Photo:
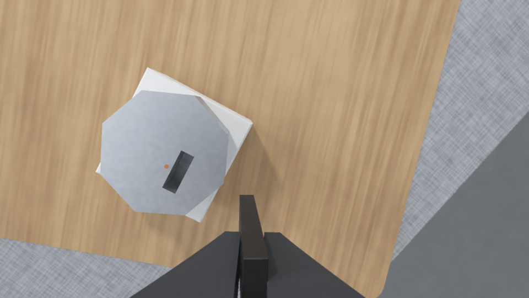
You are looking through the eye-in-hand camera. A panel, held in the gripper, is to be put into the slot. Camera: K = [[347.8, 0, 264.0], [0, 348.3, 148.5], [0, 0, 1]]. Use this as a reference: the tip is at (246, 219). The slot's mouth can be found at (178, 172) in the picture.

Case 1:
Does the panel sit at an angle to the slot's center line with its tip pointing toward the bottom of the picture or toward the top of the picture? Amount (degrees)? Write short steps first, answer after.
Tip at (246, 219)
50 mm back along its center line: (252, 279)
If it were straight, that would be at (248, 285)
The difference has a component of 6.5 px toward the top of the picture
At about 3.92 px/mm, that's 6.5 / 3.92 = 1.7 mm
Its tail end leans asin(1.7 / 50) = 2° that way, so its tip points toward the bottom of the picture
Final answer: Down, 2 degrees
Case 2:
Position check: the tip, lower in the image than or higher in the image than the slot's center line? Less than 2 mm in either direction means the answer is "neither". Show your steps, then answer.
Tip at (246, 219), slot at (178, 172)
Gap along the axis ≈ 40.6 mm
Pushed straight in, it lands at (244, 193)
Its miss has a component of 21.8 px toward the bottom of the picture
Scale that way ≈ 1.98 px/mm
Offset = 21.8 / 1.98 = 11.0 mm
Final answer: Lower
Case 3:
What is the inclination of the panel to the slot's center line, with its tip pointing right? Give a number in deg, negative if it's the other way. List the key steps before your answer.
Tip at (246, 219)
50 mm back along its center line: (252, 279)
If it were straight, that would be at (248, 285)
The difference has a component of 3.6 px right
At about 4.14 px/mm, that's 3.6 / 4.14 = 0.9 mm
Its tail end leans asin(0.9 / 50) = 1° that way, so its tip points left
Final answer: -1
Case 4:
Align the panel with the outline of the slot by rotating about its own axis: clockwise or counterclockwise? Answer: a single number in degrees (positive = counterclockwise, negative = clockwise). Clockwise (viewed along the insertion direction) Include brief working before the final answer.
Across its tip, its midline runs from (239, 219) to (253, 219)
Matched to the slot, that would run from (239, 216) to (252, 222)
So it's rolled about 27° counterclockwise
Final answer: -27
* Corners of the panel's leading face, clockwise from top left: (239, 194), (253, 194), (252, 243), (238, 243)
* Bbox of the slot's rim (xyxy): [162, 150, 194, 193]
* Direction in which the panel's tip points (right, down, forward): [-0.08, -0.09, 0.99]
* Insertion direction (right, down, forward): [-0.07, -0.12, 0.99]
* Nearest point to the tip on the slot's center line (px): (158, 192)
